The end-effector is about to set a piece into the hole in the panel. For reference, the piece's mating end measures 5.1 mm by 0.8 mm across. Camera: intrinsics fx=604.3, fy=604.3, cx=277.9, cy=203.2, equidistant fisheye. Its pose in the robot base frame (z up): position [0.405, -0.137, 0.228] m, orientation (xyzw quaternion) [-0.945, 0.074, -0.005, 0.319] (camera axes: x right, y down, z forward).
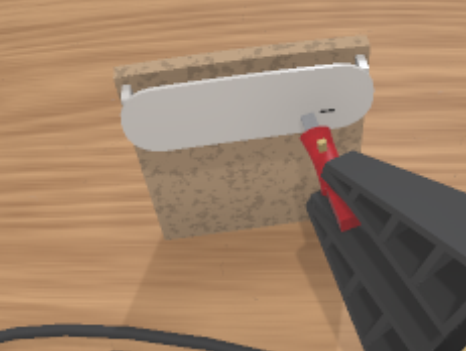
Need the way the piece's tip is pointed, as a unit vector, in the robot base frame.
[-0.14, 0.99, 0.07]

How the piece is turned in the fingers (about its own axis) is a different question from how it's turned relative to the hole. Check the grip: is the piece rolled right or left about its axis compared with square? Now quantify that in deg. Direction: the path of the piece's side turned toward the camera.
Hard to tell from this view: probably between 61° left and 14° left. A closer look or another angle would help.

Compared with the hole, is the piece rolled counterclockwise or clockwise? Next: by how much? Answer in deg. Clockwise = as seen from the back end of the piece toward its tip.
Unclear from this view: probably between 20° clockwise and 27° counterclockwise. I'd look again from closer, or from another side.

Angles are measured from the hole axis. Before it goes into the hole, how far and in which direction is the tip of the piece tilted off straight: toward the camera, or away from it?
6° toward the camera

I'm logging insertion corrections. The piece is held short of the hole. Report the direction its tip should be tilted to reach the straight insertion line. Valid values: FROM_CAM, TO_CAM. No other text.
FROM_CAM

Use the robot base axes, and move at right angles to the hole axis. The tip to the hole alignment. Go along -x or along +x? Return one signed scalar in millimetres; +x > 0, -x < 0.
+7.4

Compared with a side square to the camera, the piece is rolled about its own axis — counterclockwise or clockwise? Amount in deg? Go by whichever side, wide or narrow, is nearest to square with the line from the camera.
Unclear from this view: somewhere between 26° clockwise and 22° counterclockwise. A closer look or another angle would help.

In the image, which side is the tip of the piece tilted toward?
Left

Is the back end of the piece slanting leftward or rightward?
It slants rightward.

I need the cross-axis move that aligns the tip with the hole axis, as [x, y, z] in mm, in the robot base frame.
[7.4, 0.0, 0.2]
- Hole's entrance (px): [326, 111]
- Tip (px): [306, 114]
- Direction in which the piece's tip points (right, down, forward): [-0.28, -0.80, 0.53]
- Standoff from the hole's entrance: 0.5 mm
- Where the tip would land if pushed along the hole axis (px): [306, 113]
